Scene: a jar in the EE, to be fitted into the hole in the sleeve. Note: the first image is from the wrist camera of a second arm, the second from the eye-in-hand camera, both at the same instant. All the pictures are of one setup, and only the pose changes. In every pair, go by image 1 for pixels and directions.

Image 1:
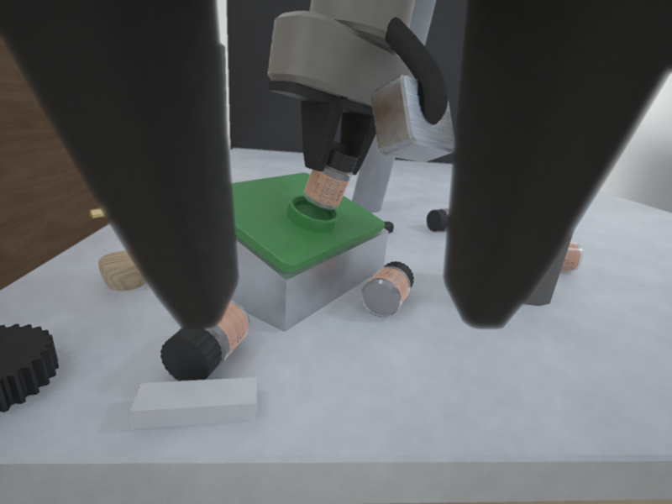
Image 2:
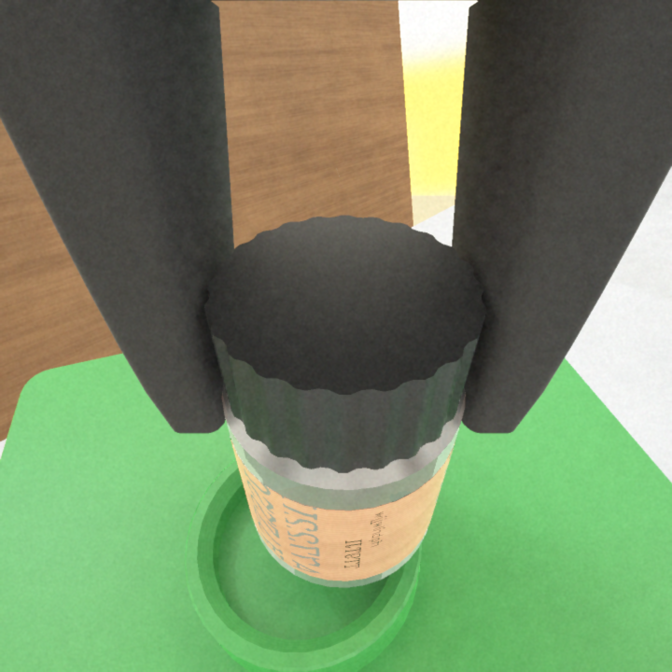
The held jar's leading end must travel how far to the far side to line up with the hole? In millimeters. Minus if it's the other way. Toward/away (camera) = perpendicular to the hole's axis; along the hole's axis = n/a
-7.3
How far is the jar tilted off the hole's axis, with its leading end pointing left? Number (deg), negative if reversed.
3
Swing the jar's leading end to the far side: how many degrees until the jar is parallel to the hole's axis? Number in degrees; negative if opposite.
2

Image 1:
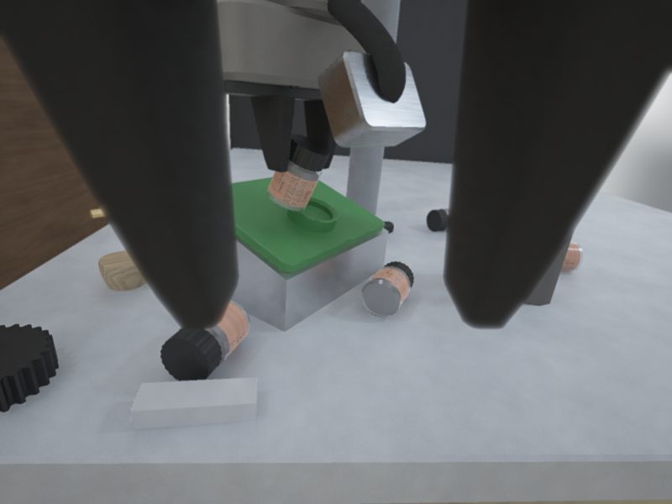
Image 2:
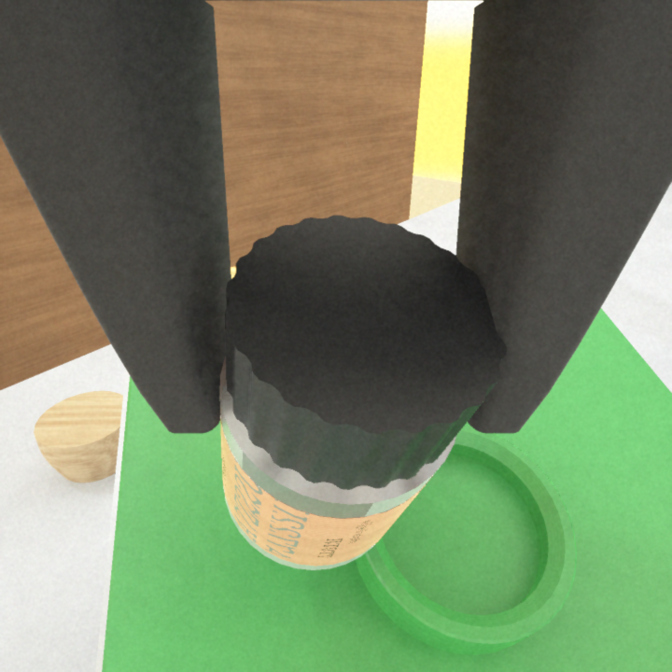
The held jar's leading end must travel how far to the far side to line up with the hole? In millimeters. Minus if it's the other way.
17.2
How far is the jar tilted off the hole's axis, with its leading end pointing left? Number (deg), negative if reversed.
6
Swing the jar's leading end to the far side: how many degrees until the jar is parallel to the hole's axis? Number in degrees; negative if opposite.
1
